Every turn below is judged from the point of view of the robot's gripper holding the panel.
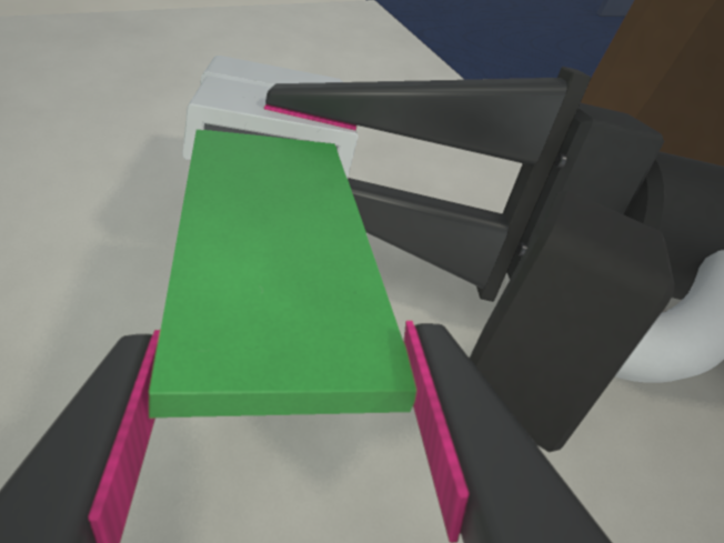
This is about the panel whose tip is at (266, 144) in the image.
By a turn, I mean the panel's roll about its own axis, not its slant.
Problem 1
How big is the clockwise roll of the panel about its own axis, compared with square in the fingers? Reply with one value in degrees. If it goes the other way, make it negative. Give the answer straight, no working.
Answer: 9
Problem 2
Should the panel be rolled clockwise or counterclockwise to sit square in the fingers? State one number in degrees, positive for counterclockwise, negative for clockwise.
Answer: 9
